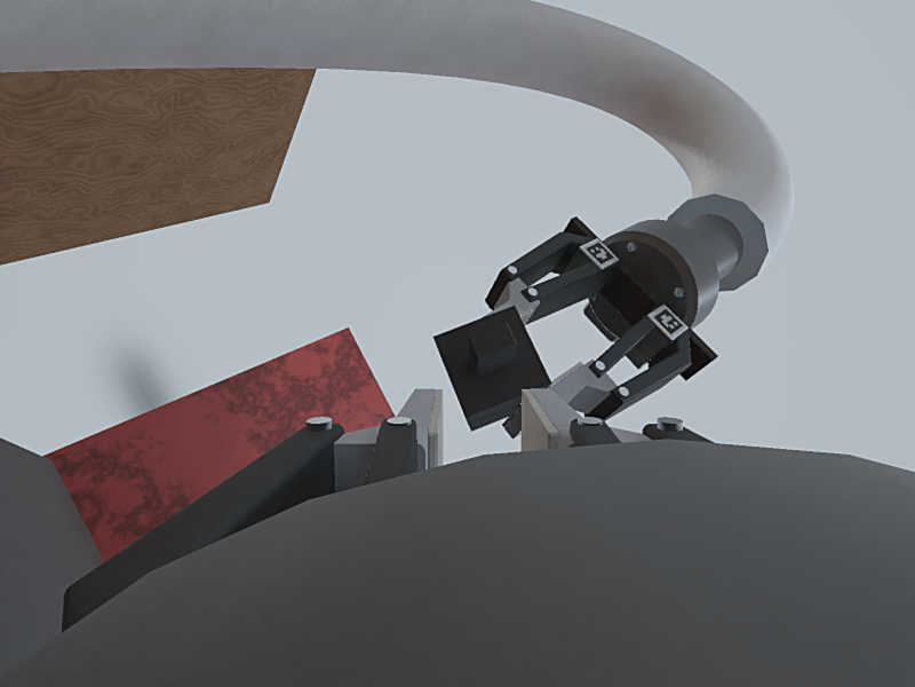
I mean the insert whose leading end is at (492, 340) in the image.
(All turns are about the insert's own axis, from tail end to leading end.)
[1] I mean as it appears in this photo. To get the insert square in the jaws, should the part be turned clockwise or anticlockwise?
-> anticlockwise
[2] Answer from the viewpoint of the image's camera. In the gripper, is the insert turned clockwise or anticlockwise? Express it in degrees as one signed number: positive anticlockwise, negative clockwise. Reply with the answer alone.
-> -16
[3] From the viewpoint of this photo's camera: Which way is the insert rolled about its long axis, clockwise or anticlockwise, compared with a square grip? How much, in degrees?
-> 16 deg clockwise
